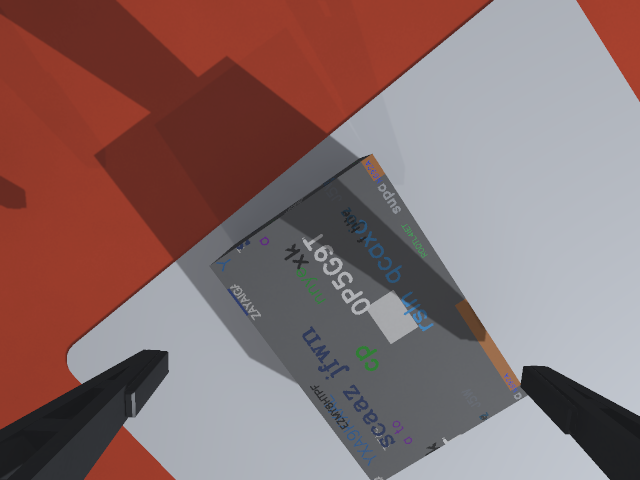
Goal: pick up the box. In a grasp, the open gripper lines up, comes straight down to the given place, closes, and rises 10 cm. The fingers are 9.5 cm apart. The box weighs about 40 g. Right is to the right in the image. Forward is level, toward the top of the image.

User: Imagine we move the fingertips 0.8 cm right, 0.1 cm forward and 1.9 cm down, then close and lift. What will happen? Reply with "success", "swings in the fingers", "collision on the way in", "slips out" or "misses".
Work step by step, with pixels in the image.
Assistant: Open fingertips: (215, 331) and (514, 343)
Their height above the table: 2.4 cm
Way in: clear.
The fingers overlap it by 0.9 cm from their tips.
Width at the pads: 7.0 cm
Once gripped, the pads press on it about 30° from head-on.
Weight: about 40 g
Center of mass: (366, 312), 0.7 cm horizontally from the middle of where it's gripped
The pads can hold that.
Answer: success
